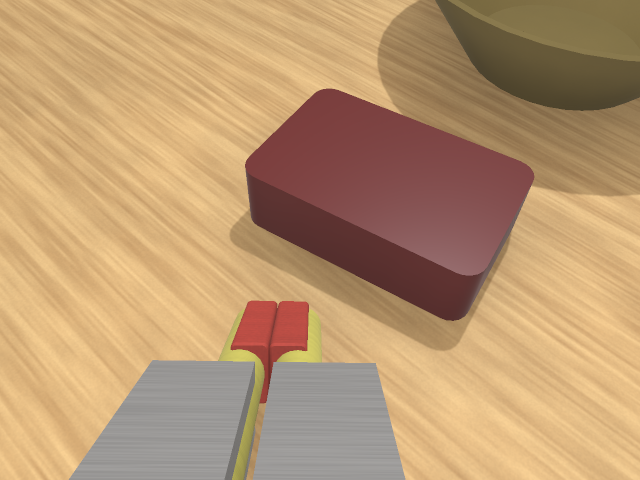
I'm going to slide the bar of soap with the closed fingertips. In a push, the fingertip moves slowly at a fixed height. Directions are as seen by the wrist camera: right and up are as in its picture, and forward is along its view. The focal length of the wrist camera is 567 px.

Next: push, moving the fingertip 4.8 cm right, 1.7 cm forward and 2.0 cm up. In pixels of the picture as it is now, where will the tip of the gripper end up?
[432, 256]

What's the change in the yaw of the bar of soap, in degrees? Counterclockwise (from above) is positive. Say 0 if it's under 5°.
18

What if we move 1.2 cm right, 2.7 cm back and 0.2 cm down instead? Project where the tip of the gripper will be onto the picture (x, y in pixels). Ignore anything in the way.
[319, 350]
